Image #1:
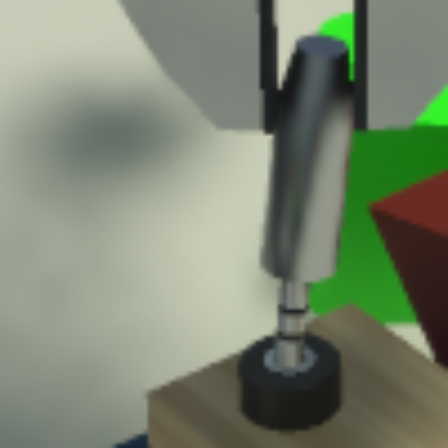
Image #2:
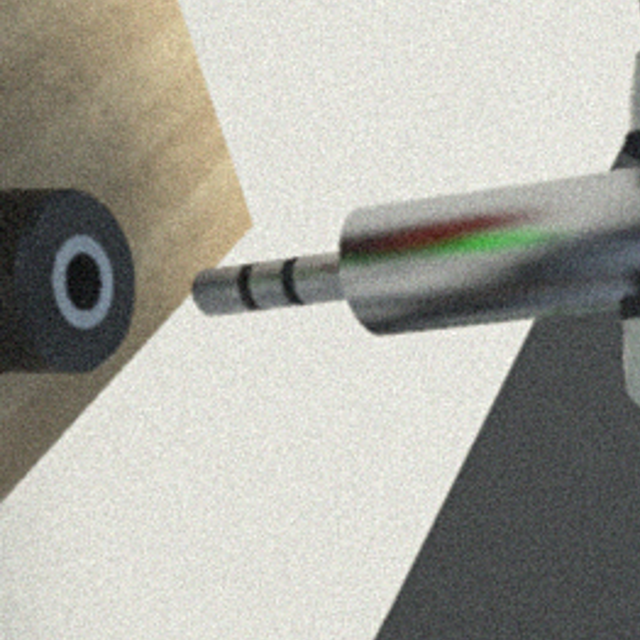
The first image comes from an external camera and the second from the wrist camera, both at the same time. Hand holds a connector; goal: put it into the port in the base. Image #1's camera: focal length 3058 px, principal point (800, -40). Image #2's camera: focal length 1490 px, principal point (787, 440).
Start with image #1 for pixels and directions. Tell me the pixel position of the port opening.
(289, 359)
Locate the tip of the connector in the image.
(287, 364)
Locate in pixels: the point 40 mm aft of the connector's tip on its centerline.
(319, 67)
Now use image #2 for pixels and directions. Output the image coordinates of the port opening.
(83, 281)
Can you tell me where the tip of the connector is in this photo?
(201, 294)
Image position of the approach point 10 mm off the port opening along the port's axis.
(216, 282)
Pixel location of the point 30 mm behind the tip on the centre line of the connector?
(584, 244)
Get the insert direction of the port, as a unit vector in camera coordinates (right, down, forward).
[-0.98, -0.02, 0.18]
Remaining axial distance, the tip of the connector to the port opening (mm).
4 mm
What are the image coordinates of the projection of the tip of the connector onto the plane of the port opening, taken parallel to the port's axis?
(148, 293)
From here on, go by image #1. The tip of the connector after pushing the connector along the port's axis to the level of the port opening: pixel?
(288, 393)
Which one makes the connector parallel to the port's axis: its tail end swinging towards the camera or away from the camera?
Towards
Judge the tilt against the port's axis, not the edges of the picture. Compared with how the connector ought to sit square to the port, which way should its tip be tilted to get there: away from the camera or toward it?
Away from the camera
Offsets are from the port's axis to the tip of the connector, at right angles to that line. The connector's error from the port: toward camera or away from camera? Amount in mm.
Toward camera, 7 mm.
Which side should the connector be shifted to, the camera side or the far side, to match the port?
The far side, 7 mm.
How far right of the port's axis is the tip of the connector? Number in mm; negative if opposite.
0
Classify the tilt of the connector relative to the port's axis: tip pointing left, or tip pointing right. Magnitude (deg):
Left, 7 deg
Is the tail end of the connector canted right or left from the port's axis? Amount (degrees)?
Right, 7 deg
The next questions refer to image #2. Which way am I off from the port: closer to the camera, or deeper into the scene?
Deeper into the scene.
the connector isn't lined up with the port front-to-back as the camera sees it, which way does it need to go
forward, toward the camera
